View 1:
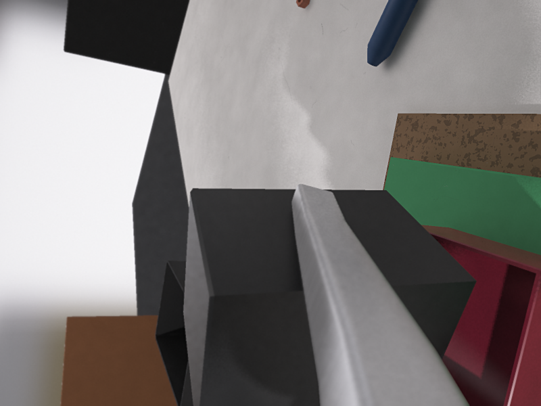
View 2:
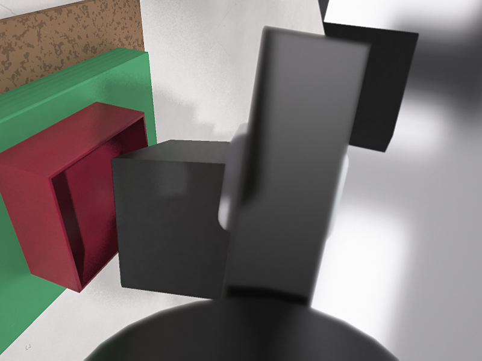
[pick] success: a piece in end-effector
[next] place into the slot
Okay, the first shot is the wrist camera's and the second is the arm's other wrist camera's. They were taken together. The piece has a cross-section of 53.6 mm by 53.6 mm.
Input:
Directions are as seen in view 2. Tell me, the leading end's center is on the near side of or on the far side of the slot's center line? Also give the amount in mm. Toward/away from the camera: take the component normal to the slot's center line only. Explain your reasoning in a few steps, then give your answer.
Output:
View 2: leading end at (146, 205), slot at (113, 199)
View 1: leading end at (404, 292), slot at (440, 324)
Let g be the gap along the axis, d the offset away from view 2's camera, and s the offset downward in view 2
s ≈ -1.7 mm
In view 2 it looks 14.6 mm out along the axis: 0.83 g + 0.55 d = 14.6
In view 1 it looks -11.1 mm across the axis (down is positive): -0.94 d - 0.35 s = -11.1
Solving: g = 9.3 mm, d = 12.4 mm
Answer: Far side, 12.4 mm
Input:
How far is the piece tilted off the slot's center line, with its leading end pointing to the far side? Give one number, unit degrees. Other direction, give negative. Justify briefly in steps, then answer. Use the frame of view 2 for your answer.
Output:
Leading end at (146, 205)
30 mm back along its center line: (209, 210)
If it were straight, that would be at (205, 223)
The difference has a component of 0.6 px to the far side
At about 0.8 px/mm, that's 0.6 / 0.8 = 0.7 mm
Its tail end leans asin(0.7 / 30) = 1° that way, so its leading end points to the near side
Answer: -1
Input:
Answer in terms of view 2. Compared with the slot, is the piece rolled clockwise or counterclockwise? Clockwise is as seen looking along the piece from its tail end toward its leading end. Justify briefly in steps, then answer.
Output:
Across its leading end, its midline runs from (143, 149) to (149, 257)
Matched to the slot, that would run from (134, 155) to (157, 248)
So it's rolled about 19° clockwise
Answer: Clockwise
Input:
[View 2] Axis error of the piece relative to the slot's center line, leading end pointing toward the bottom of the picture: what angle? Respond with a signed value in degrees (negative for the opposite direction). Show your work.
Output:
Leading end at (146, 205)
30 mm back along its center line: (209, 210)
If it were straight, that would be at (205, 223)
The difference has a component of 13.2 px toward the top of the picture
At about 2.3 px/mm, that's 13.2 / 2.3 = 5.7 mm
Its tail end leans asin(5.7 / 30) = 11° that way, so its leading end points toward the bottom of the picture
Answer: 11
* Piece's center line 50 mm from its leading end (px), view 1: (267, 301)
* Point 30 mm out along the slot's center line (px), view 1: (370, 326)
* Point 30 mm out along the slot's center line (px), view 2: (174, 217)
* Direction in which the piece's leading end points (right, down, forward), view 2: [-0.97, -0.06, 0.24]
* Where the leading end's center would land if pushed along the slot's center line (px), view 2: (129, 200)
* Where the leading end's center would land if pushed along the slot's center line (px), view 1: (424, 293)
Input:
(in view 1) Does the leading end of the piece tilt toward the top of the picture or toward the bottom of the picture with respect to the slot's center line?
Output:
Up
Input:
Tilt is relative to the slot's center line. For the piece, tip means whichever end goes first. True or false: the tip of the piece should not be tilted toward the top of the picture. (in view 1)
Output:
True
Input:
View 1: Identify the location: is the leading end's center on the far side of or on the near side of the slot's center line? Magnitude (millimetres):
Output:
Far side, 6.4 mm
